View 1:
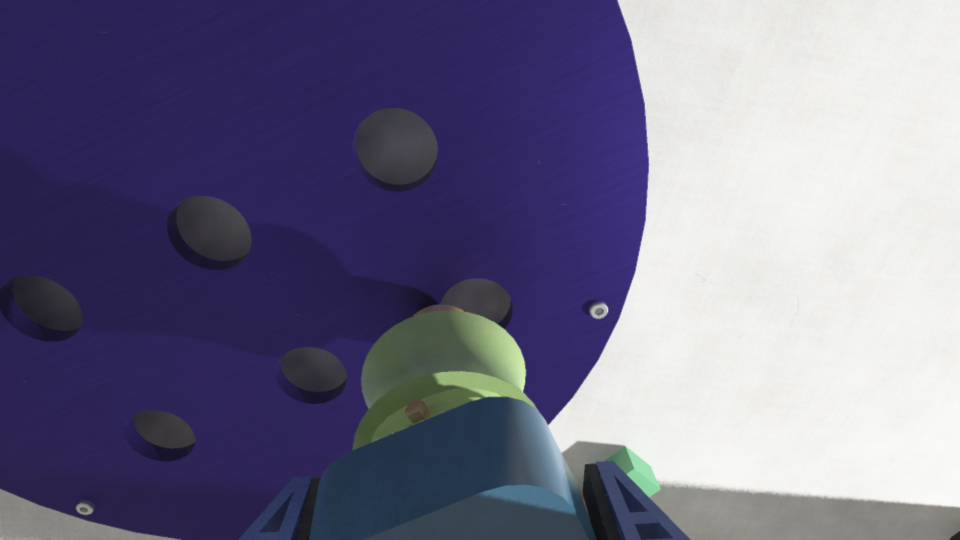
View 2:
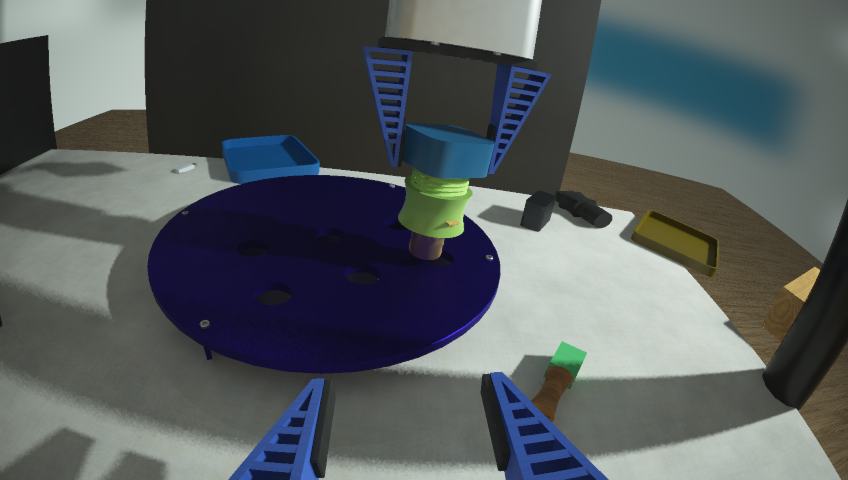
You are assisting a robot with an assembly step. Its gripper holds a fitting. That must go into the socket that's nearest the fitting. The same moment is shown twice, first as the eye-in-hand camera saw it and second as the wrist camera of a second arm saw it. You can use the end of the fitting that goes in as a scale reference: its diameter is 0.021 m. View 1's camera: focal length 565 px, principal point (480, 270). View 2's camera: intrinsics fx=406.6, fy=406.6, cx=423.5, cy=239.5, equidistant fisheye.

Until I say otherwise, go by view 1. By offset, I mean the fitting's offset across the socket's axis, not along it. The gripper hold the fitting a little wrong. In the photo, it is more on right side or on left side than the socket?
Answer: Left side

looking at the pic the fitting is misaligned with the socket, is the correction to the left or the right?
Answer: to the right

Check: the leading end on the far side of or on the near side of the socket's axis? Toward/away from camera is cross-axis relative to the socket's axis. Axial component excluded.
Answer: Far side

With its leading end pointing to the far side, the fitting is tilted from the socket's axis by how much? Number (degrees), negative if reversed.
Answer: 0

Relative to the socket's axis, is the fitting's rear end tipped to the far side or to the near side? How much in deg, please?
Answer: 0°
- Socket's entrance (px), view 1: (476, 310)
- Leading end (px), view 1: (440, 334)
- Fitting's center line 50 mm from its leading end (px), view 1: (452, 466)
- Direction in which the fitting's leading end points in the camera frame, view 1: [-0.11, -0.44, 0.89]
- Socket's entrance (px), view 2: (437, 257)
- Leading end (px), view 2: (424, 252)
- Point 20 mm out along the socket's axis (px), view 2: (442, 230)
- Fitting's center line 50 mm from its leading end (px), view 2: (440, 178)
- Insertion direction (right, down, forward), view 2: [-0.13, 0.88, 0.46]
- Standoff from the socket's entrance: 6.0 mm
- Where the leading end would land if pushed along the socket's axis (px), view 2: (423, 259)
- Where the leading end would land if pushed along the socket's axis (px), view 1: (440, 323)

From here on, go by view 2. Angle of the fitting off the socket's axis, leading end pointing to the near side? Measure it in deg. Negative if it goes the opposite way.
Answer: +1

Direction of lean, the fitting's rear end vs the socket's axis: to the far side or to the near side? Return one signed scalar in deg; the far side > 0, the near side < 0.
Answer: +1
